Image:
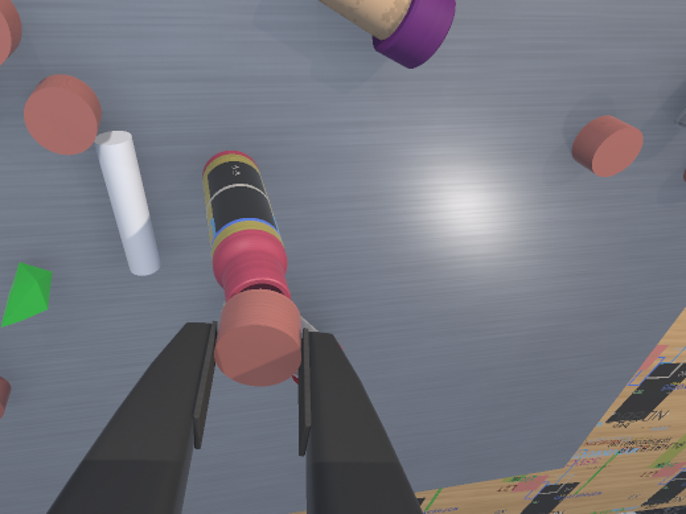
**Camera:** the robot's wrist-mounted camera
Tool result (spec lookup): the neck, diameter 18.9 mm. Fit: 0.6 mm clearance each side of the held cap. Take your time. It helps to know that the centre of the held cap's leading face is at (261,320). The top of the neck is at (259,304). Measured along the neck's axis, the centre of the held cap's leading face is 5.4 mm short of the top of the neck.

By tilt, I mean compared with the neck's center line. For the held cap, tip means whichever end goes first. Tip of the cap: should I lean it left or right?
Left.

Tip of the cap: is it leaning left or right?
Right.
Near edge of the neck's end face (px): (253,279)
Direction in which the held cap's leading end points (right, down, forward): [0.02, -0.63, 0.77]
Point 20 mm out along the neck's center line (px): (270,354)
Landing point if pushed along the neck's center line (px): (258,307)
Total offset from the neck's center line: 1.1 mm
